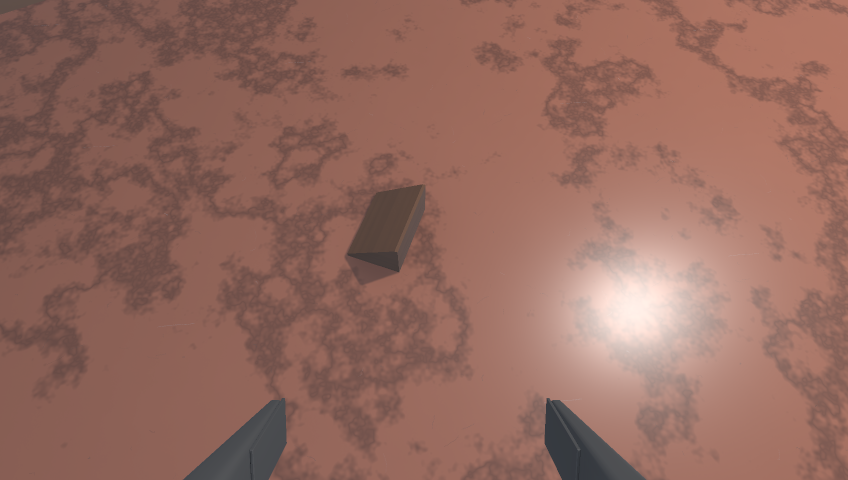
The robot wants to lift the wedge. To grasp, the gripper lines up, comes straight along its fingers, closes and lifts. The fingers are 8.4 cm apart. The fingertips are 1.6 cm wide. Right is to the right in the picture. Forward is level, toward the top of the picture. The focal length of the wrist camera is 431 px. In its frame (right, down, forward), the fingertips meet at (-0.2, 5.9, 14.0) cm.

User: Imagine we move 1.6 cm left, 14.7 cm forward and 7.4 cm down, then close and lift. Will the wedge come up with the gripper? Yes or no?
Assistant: No

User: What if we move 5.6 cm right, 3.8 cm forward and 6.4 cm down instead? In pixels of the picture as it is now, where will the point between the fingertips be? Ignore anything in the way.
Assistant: (528, 349)

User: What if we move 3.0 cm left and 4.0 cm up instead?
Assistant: (290, 405)
